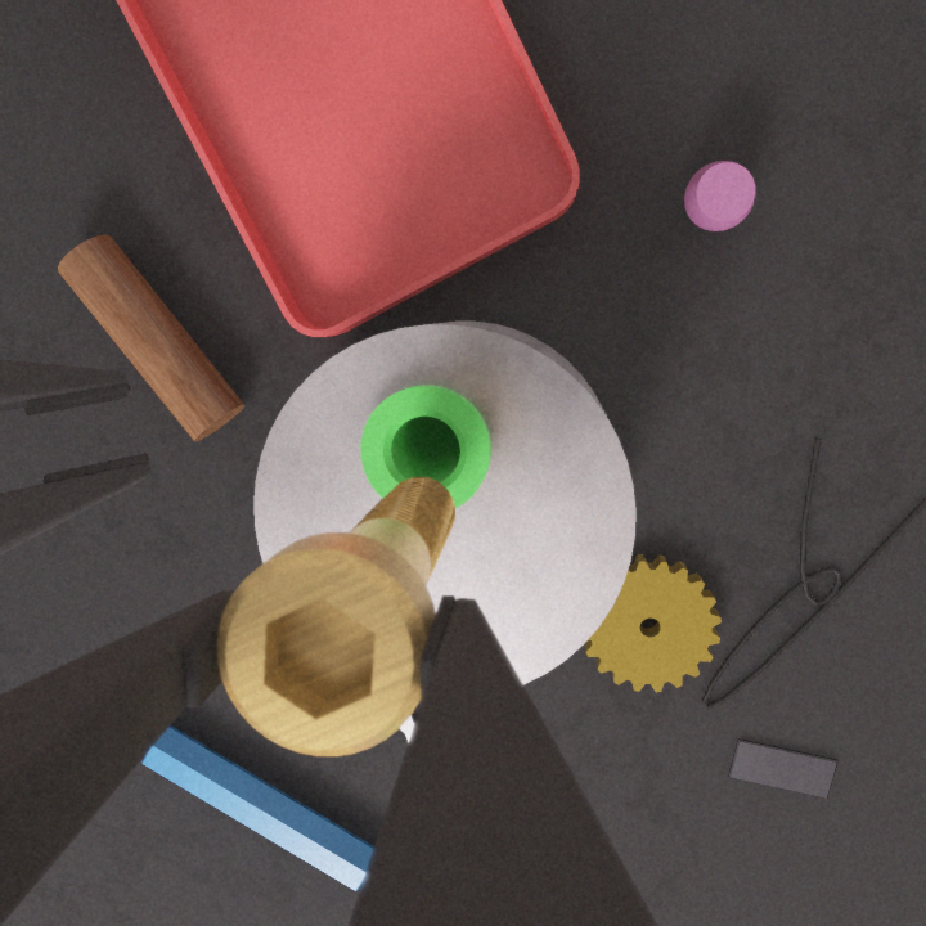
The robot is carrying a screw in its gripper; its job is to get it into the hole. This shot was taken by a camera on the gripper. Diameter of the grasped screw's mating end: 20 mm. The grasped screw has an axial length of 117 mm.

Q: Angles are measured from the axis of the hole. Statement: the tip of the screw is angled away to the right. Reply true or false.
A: false
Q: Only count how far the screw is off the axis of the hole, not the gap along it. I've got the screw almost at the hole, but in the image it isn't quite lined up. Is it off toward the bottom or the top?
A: bottom
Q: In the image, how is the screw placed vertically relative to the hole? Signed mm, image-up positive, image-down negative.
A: -14 mm
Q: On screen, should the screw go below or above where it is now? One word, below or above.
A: above
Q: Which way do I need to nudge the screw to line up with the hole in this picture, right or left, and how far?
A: Left, 1 mm
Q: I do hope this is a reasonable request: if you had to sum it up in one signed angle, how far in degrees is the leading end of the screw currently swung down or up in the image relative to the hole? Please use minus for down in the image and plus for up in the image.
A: -3°
